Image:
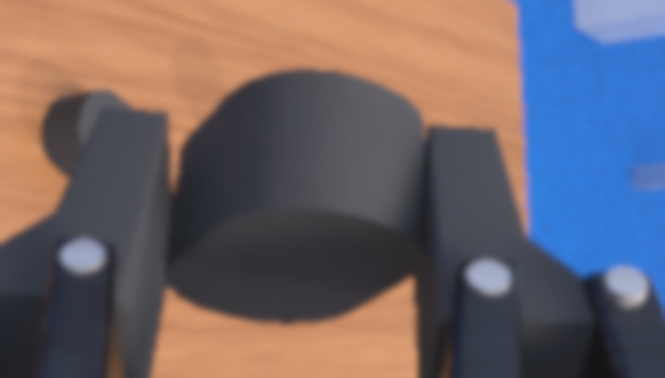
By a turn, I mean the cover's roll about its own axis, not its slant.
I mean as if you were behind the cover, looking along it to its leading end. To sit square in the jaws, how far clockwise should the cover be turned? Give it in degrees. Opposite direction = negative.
-28
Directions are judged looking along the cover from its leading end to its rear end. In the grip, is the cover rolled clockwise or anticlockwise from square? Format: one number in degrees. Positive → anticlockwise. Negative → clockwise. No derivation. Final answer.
28
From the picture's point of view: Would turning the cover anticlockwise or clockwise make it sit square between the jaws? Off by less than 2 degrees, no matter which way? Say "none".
anticlockwise
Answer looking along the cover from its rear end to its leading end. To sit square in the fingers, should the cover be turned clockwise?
no
